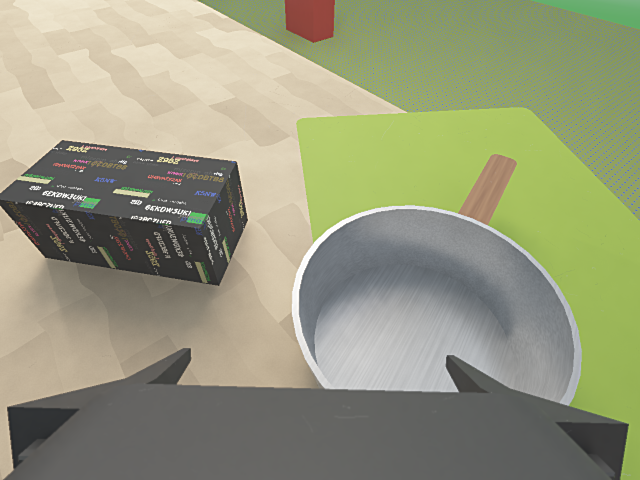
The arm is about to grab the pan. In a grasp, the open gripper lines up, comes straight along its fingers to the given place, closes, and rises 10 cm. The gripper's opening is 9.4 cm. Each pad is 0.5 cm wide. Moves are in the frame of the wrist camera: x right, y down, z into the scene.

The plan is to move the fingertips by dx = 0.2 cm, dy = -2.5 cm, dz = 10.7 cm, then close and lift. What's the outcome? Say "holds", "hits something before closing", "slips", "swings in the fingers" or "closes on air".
swings in the fingers

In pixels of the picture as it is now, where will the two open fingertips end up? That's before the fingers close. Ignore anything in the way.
[251, 266] and [393, 270]
